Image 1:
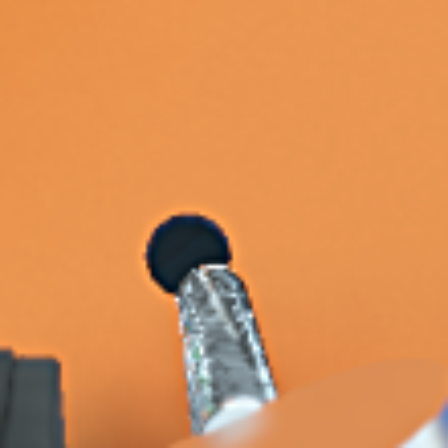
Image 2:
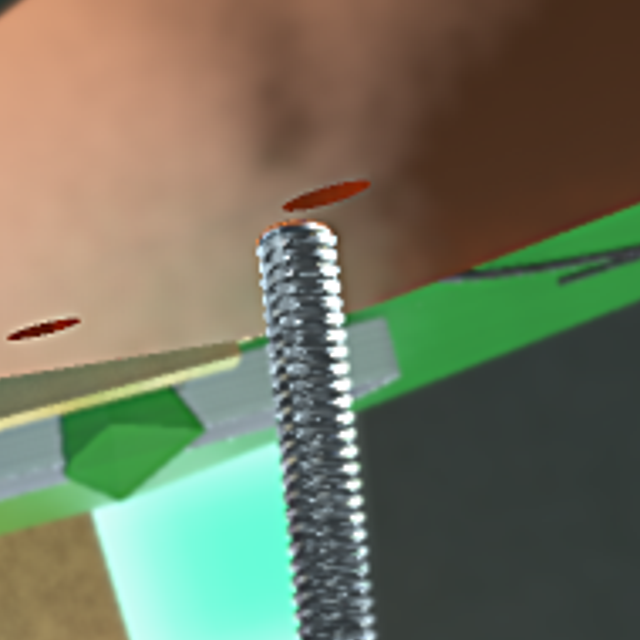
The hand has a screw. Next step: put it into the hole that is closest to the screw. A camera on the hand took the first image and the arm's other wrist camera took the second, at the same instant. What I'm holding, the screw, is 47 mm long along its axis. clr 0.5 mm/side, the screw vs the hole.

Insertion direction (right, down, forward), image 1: [-0.01, 0.05, 1.00]
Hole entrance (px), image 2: (326, 196)
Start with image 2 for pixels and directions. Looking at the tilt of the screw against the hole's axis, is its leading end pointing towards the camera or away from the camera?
Away
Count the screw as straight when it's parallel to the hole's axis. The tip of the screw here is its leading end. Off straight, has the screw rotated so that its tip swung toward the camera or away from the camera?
Away from the camera
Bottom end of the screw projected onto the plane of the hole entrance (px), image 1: (213, 302)
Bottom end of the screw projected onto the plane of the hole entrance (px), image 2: (285, 199)
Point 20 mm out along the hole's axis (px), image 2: (406, 498)
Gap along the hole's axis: 0.23 cm
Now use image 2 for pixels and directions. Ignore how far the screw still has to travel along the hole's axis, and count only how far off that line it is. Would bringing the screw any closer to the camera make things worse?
Yes
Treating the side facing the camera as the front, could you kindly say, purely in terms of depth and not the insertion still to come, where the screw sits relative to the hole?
In front of it
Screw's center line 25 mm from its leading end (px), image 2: (333, 620)
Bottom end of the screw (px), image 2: (295, 236)
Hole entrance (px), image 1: (188, 256)
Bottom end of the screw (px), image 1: (212, 298)
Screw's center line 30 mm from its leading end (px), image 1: (240, 433)
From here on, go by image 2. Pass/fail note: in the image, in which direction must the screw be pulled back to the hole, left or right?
Right
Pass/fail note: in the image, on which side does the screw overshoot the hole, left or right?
Left
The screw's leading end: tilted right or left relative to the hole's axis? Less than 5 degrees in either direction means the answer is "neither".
Right
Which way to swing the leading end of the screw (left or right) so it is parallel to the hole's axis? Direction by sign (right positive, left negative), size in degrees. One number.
-8.6
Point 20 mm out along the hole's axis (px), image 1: (180, 210)
